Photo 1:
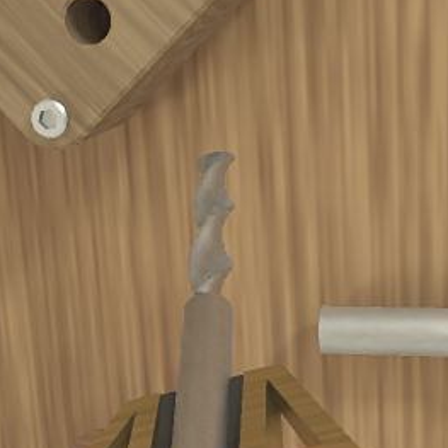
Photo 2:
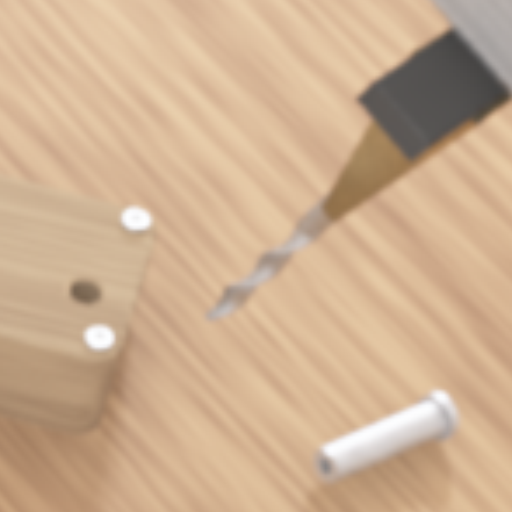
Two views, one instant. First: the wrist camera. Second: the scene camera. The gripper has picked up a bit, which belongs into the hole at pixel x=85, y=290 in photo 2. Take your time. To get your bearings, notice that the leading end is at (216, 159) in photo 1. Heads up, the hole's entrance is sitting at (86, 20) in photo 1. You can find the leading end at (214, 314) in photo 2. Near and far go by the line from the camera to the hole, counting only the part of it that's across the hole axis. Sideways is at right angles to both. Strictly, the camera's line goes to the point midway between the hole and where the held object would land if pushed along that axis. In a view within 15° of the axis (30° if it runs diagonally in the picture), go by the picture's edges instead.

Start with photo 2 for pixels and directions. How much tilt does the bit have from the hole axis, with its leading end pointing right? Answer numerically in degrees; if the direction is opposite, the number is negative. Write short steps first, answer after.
Leading end at (214, 314)
30 mm back along its center line: (292, 243)
If it were straight, that would be at (248, 215)
The difference has a component of 50.1 px right
At about 4.91 px/mm, that's 50.1 / 4.91 = 10.2 mm
Its tail end leans asin(10.2 / 30) = 20° that way, so its leading end points left
=> -20
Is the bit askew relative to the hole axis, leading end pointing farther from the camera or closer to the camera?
farther
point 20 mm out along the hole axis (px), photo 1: (33, 26)
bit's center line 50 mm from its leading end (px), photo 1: (204, 392)
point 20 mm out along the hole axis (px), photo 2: (104, 225)
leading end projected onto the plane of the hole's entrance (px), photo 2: (211, 323)
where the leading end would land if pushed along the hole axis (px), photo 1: (220, 156)
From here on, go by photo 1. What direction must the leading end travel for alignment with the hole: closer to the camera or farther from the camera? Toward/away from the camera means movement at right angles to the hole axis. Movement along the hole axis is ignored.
farther
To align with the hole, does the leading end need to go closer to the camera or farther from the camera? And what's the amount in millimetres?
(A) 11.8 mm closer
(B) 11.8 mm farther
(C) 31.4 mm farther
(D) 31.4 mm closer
B
